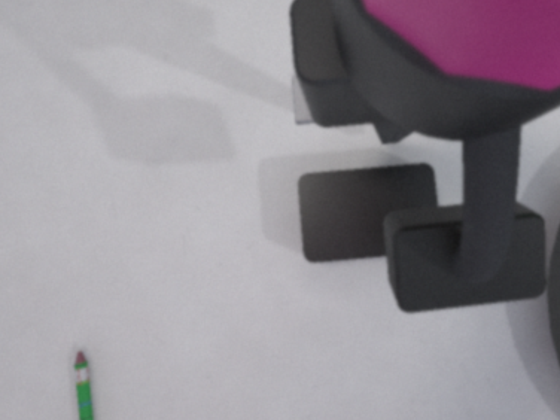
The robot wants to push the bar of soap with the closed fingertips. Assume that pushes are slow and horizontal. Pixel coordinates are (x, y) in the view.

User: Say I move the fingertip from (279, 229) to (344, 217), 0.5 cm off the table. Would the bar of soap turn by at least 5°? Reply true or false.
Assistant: false
